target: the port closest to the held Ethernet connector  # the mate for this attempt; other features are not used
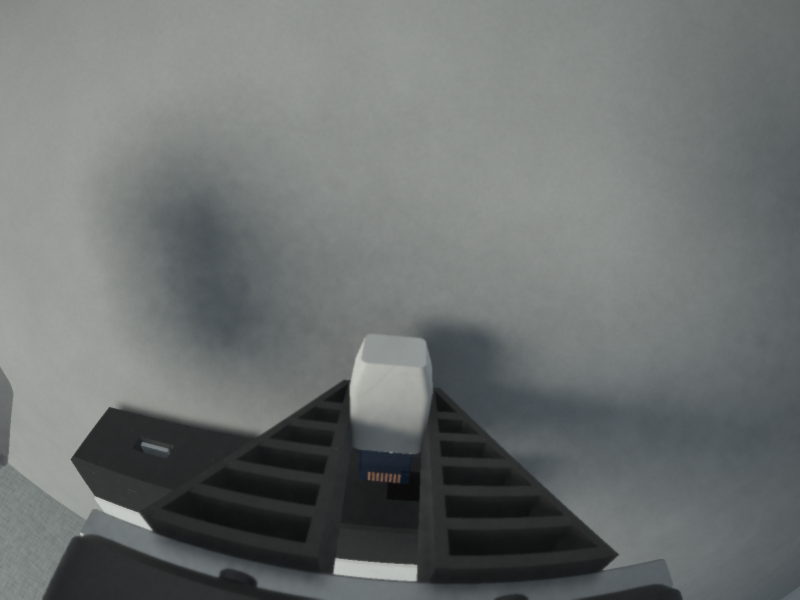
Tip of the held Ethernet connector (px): (384, 471)
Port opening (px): (411, 489)
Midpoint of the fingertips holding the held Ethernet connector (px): (391, 395)
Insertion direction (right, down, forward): [-0.08, 0.88, 0.47]
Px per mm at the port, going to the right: 3.9
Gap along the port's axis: 7 mm
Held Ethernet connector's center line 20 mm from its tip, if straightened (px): (389, 414)
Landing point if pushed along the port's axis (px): (383, 486)
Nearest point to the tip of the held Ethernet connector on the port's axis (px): (414, 474)
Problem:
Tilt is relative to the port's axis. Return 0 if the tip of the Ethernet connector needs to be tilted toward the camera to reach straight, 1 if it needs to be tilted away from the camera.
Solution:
0
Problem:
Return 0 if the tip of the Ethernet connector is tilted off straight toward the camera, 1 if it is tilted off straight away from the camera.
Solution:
1
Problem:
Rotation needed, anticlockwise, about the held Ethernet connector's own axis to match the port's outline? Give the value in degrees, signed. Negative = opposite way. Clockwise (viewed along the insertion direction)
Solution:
0.5
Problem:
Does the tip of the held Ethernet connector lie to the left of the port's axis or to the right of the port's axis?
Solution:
Left
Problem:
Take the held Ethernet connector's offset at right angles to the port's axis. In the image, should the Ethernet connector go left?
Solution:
No
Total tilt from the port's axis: 2.8°
